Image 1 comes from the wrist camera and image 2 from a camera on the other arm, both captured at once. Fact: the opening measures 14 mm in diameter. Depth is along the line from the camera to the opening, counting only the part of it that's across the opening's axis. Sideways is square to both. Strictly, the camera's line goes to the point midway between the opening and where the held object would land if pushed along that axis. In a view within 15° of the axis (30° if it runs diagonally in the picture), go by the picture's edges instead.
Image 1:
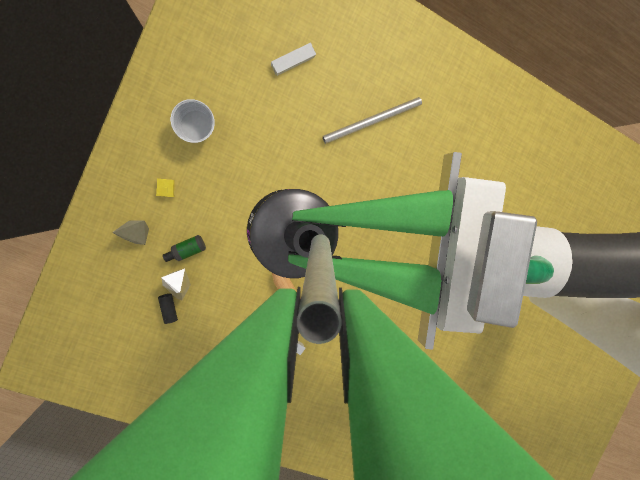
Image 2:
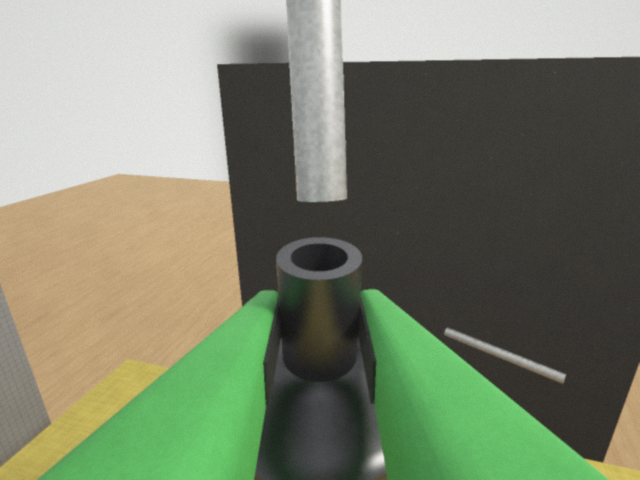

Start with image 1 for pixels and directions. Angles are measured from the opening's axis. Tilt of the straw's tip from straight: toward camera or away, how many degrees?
Away, 14°
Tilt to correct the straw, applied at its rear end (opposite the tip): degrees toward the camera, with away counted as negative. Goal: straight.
-14°
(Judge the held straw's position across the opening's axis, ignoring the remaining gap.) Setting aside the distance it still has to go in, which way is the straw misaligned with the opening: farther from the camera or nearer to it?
Farther
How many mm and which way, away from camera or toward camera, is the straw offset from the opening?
2.0 mm away from the camera.
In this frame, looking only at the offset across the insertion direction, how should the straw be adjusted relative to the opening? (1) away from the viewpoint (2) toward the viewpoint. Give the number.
2
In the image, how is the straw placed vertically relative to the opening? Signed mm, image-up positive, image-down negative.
+1.5 mm
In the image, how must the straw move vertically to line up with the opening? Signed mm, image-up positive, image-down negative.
-1.5 mm
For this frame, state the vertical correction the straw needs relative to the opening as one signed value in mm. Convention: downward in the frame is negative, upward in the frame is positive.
-1.5 mm
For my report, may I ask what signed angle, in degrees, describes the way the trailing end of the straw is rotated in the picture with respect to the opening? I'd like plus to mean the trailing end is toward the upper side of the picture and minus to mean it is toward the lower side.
-7°
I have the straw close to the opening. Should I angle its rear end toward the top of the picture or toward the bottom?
Top
